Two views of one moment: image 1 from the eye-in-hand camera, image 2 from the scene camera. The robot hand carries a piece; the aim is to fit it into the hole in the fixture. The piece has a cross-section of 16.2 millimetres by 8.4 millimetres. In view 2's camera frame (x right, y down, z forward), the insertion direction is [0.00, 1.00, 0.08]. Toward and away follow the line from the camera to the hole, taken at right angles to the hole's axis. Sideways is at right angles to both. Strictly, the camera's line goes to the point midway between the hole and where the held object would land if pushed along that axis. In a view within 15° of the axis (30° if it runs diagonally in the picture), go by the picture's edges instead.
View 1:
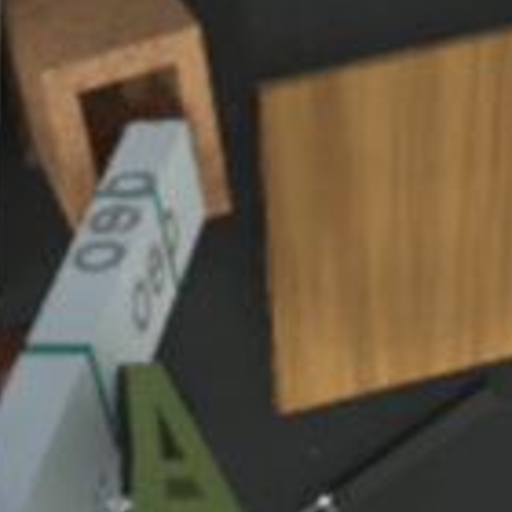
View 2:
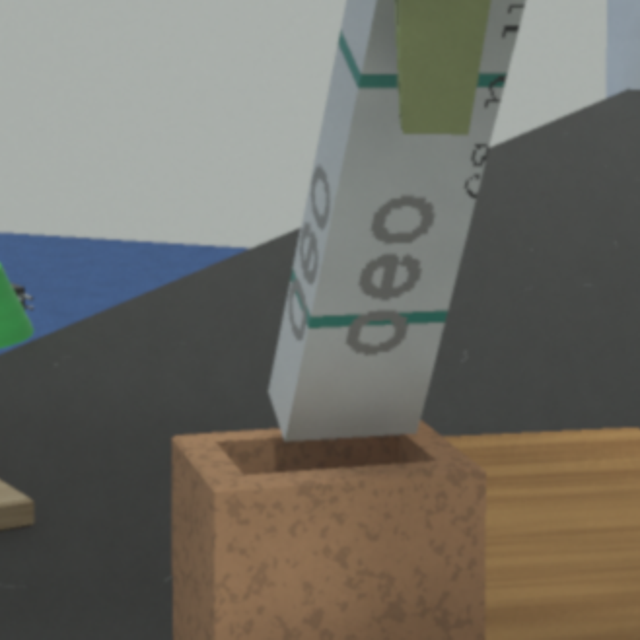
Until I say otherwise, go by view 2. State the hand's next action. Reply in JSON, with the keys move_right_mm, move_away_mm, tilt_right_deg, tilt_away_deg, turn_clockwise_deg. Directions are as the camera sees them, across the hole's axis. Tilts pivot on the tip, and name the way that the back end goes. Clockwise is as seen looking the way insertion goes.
{"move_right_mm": -2.0, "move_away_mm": -3.6, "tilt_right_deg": -9, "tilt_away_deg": 29, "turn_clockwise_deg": 1}
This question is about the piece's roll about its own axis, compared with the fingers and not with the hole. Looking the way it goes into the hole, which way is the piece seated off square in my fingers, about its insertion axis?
Counterclockwise
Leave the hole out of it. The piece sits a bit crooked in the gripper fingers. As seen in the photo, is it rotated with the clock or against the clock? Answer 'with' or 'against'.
against
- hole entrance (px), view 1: (140, 146)
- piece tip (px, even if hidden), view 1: (168, 166)
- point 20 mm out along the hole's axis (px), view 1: (178, 208)
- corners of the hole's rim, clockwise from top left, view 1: (76, 92), (175, 62), (200, 196), (107, 225)
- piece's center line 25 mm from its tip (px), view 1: (126, 268)
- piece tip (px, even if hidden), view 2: (341, 416)
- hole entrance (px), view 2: (324, 451)
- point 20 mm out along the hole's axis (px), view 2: (324, 282)
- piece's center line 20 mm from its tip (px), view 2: (370, 287)
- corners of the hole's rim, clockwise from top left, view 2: (215, 441), (398, 429), (437, 461), (244, 475)
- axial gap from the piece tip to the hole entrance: 3.3 mm
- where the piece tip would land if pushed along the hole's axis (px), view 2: (341, 443)
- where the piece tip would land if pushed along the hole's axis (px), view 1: (162, 157)
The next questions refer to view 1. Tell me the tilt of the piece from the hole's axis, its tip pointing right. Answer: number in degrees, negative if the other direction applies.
29
